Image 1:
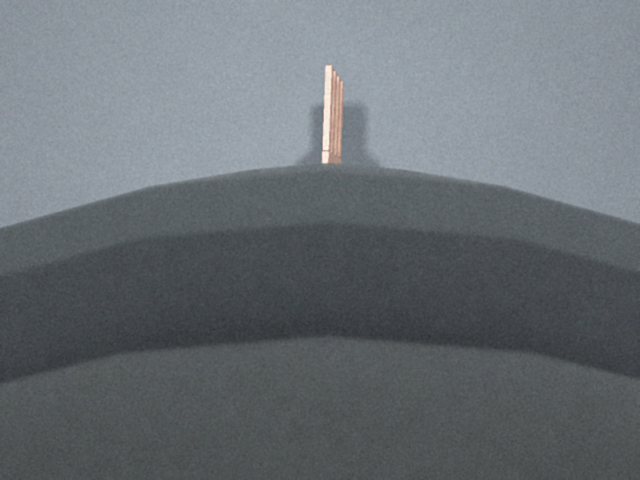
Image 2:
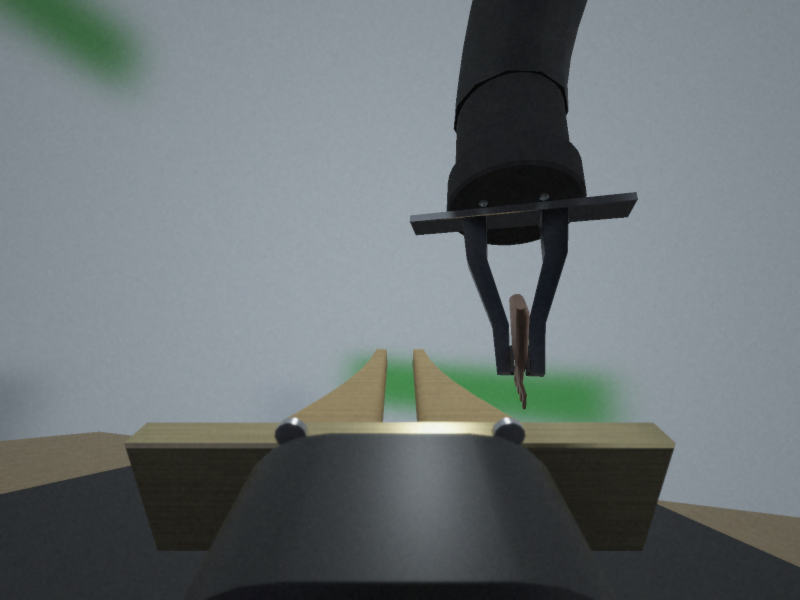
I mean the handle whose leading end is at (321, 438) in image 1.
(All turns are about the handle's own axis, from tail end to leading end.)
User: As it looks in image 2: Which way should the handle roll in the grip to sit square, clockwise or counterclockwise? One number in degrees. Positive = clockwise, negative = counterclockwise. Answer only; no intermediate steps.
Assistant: 15
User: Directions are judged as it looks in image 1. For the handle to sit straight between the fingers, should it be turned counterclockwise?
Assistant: yes
